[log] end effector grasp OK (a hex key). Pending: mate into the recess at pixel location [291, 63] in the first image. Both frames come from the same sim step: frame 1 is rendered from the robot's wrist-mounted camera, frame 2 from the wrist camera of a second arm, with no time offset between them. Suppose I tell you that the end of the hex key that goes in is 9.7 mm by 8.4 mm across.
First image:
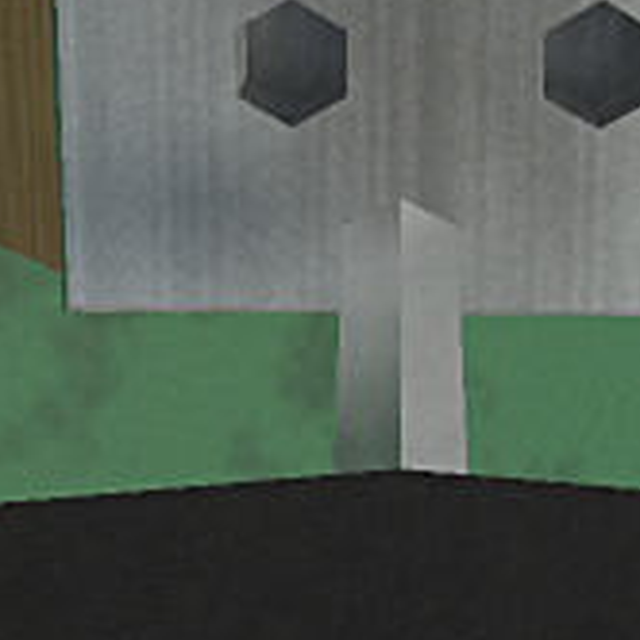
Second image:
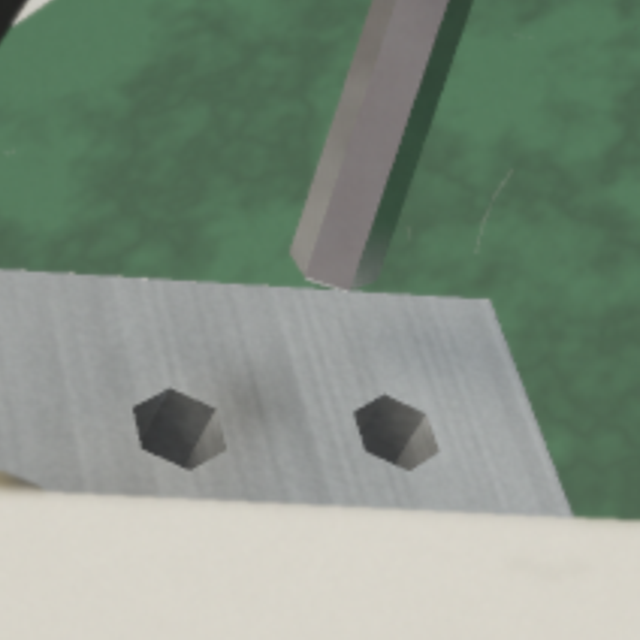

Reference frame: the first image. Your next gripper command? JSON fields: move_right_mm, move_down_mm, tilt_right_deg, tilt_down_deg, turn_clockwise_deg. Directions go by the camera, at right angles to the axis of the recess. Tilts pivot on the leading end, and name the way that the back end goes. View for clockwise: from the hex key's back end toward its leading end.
{"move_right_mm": -8.8, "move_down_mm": -12.7, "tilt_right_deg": -1, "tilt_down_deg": -17, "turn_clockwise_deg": 0}
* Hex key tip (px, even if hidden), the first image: (400, 251)
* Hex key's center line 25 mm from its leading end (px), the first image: (400, 437)
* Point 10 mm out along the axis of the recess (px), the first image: (282, 81)
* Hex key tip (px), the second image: (331, 271)
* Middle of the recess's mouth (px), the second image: (396, 432)
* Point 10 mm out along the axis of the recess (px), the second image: (435, 371)
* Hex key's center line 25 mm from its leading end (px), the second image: (402, 61)
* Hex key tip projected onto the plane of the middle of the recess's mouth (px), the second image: (293, 336)
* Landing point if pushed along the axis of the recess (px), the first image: (402, 221)
